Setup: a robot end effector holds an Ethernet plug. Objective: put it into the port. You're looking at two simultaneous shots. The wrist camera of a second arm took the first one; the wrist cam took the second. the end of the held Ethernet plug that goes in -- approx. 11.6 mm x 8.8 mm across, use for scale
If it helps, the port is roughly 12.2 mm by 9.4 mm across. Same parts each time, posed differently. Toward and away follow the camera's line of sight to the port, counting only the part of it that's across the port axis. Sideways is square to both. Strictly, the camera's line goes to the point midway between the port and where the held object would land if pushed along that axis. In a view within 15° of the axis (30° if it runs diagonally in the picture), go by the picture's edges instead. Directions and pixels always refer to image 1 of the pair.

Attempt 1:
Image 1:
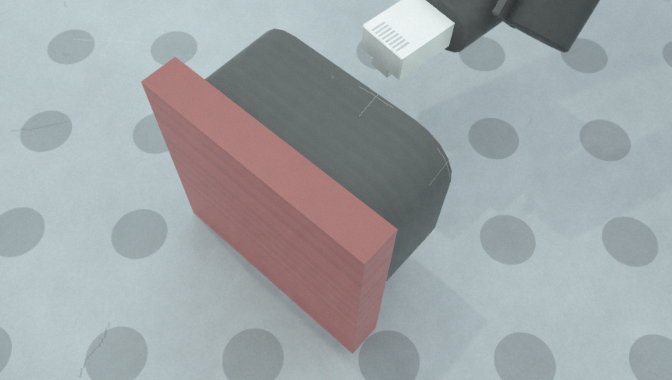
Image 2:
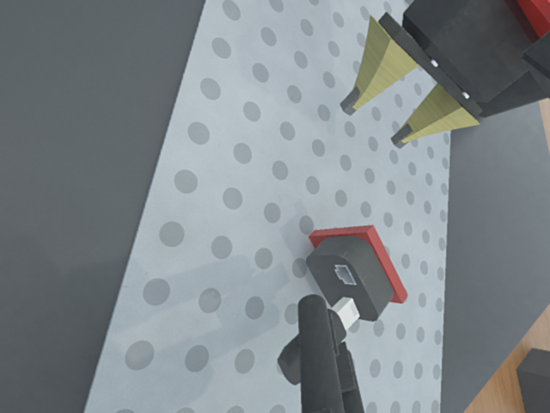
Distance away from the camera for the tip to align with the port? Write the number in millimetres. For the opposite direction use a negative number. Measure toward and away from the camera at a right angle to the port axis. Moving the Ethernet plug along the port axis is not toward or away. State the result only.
-0.9
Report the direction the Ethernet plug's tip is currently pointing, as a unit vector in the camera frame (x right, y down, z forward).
[-0.76, 0.56, -0.33]

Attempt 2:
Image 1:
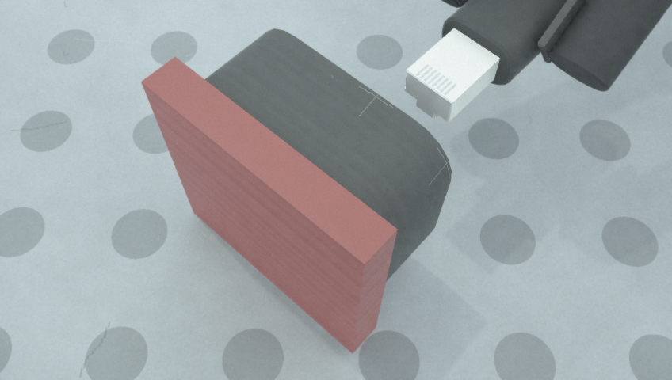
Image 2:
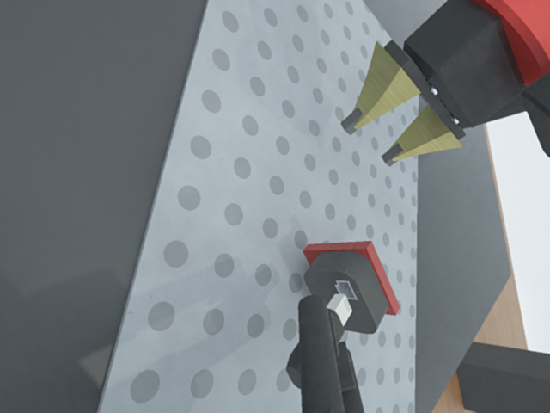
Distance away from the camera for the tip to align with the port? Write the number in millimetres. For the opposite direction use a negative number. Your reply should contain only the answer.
3.0
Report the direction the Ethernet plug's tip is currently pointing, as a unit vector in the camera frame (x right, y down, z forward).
[-0.70, 0.64, -0.31]

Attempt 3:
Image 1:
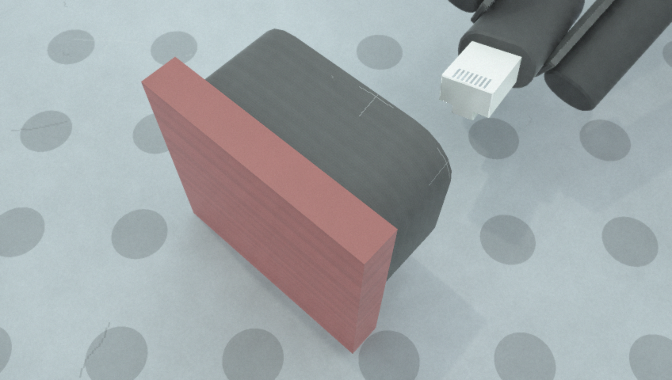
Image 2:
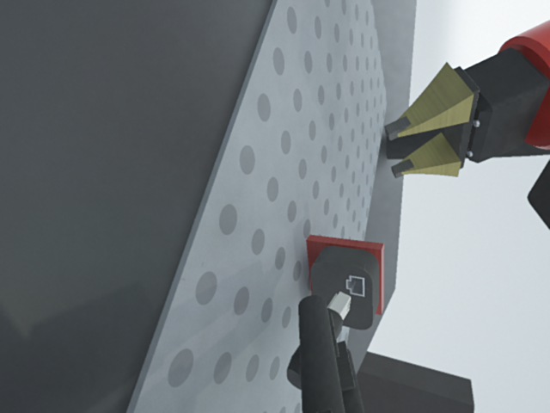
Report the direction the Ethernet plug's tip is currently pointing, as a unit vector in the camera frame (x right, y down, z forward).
[-0.55, 0.61, -0.56]

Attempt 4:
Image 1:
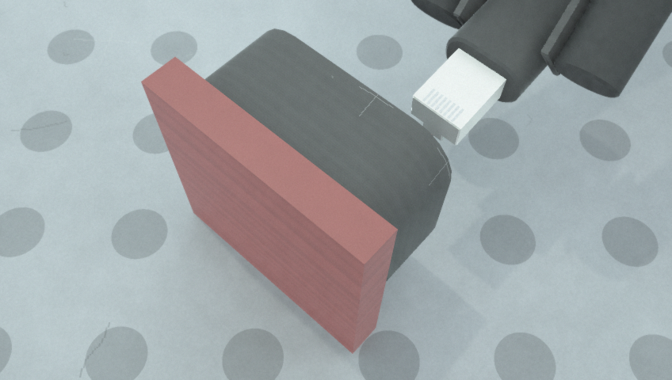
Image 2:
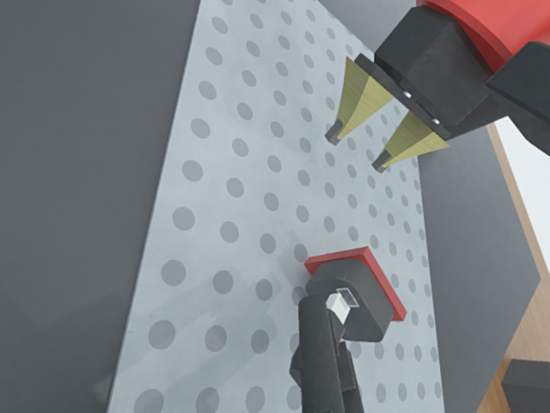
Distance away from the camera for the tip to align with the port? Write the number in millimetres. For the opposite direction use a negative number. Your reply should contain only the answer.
2.4
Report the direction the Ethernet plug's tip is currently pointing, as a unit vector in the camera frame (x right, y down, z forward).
[-0.67, 0.70, -0.27]
